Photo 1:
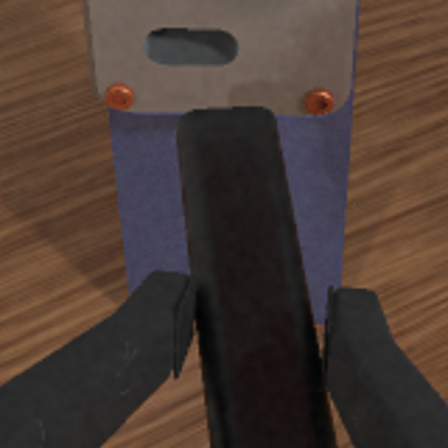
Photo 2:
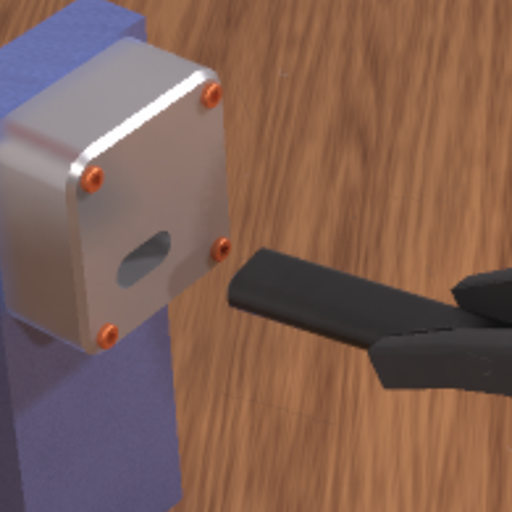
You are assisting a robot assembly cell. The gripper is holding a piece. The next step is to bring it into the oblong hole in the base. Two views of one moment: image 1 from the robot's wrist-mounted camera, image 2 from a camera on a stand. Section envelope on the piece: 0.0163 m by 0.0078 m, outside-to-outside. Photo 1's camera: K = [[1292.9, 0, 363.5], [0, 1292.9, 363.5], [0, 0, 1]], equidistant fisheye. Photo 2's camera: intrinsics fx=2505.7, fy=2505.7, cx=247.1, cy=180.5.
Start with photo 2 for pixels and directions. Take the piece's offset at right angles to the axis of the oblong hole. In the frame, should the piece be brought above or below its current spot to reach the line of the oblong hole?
Below
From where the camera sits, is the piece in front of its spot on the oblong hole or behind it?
behind
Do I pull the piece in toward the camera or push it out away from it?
Pull it in toward the camera, 5 mm.
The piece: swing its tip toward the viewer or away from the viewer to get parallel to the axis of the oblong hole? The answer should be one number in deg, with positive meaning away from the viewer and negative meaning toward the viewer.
+7
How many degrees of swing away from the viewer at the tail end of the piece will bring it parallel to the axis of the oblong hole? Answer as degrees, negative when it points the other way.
-7
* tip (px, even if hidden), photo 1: (226, 124)
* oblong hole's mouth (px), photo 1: (190, 47)
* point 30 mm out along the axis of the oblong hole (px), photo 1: (173, 164)
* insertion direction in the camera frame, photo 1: [-0.01, -0.78, 0.63]
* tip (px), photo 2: (246, 276)
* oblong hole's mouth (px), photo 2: (144, 259)
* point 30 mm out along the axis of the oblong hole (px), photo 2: (260, 314)
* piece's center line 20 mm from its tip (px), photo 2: (335, 304)
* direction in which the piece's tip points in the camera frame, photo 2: [-0.87, -0.26, 0.43]
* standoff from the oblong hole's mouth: 20 mm
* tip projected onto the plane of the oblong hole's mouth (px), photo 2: (168, 240)
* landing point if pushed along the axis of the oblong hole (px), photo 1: (234, 47)
